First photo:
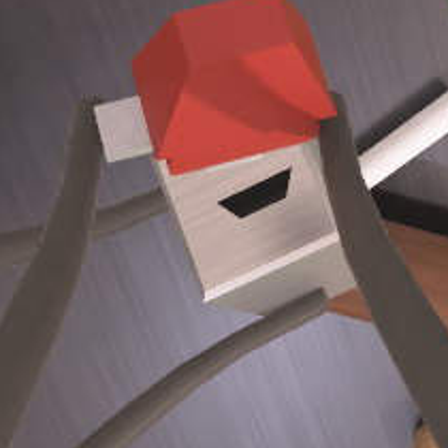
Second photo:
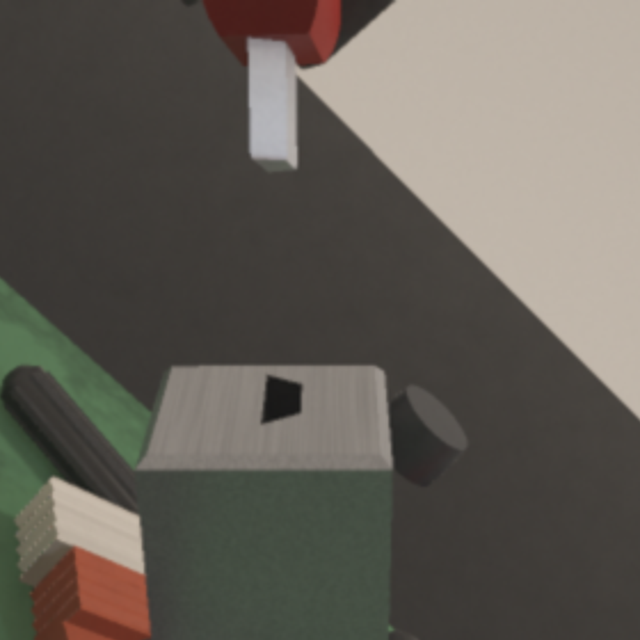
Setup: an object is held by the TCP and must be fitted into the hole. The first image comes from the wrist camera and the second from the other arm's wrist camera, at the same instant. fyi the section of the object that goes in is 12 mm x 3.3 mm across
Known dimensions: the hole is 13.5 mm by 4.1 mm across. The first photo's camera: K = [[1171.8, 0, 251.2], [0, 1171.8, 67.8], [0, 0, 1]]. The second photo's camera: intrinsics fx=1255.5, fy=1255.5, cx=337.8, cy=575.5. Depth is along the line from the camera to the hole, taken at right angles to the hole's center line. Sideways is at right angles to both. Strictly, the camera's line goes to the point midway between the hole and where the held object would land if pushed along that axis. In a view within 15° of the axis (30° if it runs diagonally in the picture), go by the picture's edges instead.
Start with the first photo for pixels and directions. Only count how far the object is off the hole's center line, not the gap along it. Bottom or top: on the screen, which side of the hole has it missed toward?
top
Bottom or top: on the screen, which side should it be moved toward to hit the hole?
bottom
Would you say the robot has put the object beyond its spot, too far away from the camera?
No
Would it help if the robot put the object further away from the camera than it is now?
Yes
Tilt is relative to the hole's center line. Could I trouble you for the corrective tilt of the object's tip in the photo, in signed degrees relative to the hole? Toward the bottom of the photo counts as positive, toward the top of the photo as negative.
-16°
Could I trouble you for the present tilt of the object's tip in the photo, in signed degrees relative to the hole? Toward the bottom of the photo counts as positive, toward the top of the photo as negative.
+16°
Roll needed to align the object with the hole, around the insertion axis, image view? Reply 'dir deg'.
ccw 5
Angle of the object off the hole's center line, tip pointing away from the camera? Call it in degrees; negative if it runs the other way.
12
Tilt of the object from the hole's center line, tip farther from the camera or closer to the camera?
Farther
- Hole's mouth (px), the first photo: [258, 196]
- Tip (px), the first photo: [231, 154]
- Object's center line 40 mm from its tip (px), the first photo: [233, 28]
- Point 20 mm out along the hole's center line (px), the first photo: [215, 173]
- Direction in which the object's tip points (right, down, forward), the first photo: [-0.02, 0.40, 0.92]
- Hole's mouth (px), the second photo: [282, 398]
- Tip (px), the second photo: [276, 165]
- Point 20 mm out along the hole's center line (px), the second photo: [277, 213]
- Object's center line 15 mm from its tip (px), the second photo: [273, 6]
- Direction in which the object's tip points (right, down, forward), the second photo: [0.01, 0.98, 0.19]
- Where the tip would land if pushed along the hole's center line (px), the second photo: [282, 383]
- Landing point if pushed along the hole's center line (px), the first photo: [280, 184]
